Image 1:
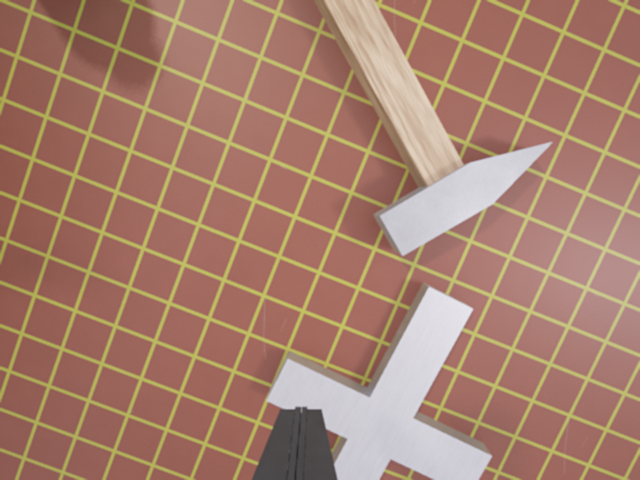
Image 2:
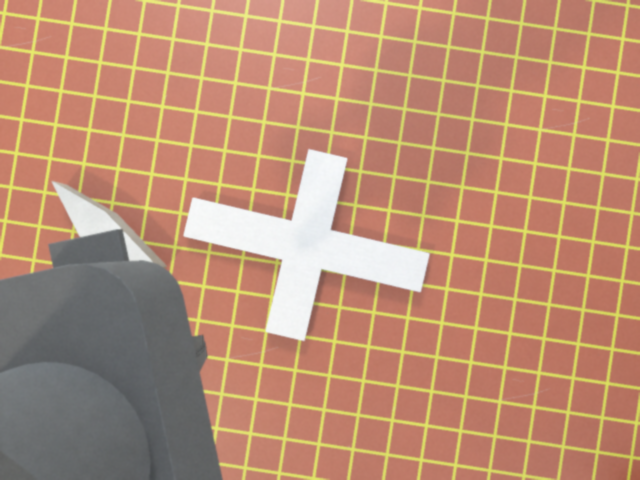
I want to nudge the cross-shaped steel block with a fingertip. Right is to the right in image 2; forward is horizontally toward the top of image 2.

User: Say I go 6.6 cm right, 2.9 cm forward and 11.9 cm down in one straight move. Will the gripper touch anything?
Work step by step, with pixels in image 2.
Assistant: Path of the gripper's tip: [196, 346] to [322, 279]
Height above the table: 11.3 cm to -0.5 cm
After 11.9 cm, a finger hits the cross-shaped steel block at [302, 286].
Answer: Yes.
